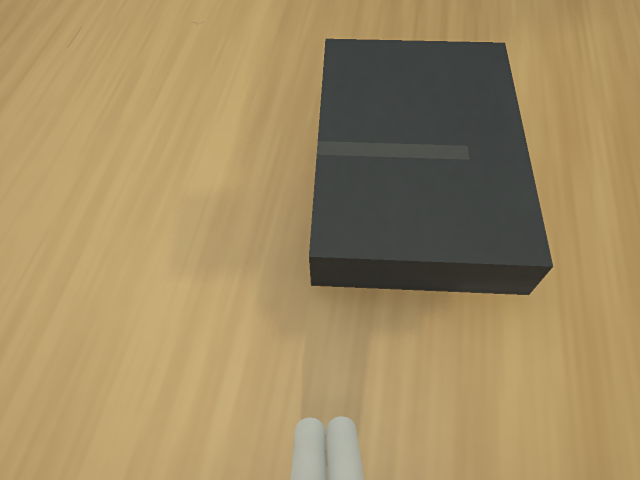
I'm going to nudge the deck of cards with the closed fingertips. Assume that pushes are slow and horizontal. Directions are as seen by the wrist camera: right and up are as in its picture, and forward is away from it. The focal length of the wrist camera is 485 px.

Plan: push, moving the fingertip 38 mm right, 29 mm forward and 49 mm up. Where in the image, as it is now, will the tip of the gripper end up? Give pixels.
(464, 228)

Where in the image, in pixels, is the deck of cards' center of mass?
(416, 153)

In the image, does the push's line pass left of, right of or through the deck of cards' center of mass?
Right of it

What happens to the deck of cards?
It slides, and turns counterclockwise by about 15° (seen from above).
